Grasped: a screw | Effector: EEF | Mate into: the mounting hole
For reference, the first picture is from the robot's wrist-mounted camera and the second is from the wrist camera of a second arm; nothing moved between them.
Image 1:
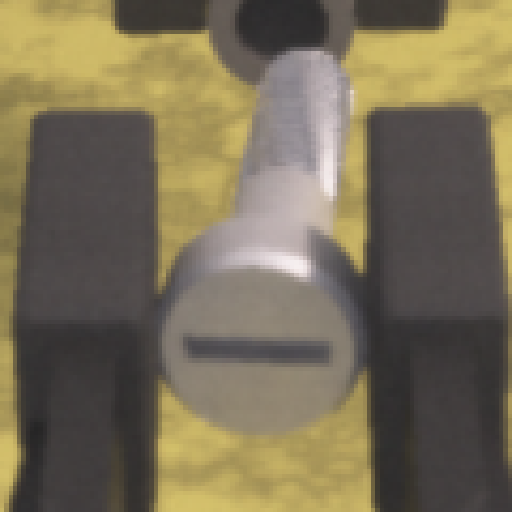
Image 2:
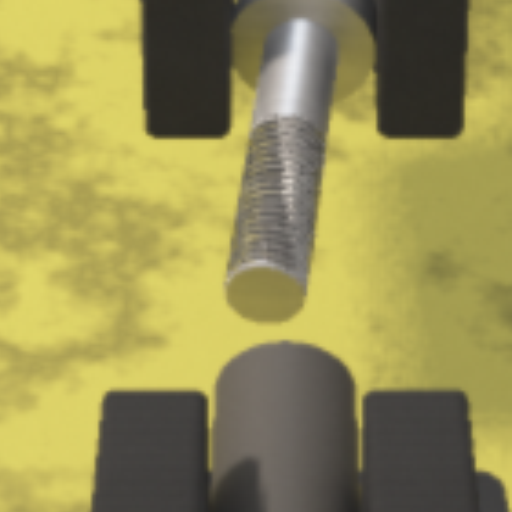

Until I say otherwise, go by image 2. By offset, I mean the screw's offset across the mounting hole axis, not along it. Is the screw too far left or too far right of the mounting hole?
left
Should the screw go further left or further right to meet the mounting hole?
right
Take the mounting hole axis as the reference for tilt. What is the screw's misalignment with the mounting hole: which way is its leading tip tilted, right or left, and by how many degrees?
Left, 6 degrees
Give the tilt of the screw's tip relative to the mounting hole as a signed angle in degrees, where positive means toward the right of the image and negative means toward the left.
-6°
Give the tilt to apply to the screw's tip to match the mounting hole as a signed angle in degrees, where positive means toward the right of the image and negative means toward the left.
+6°
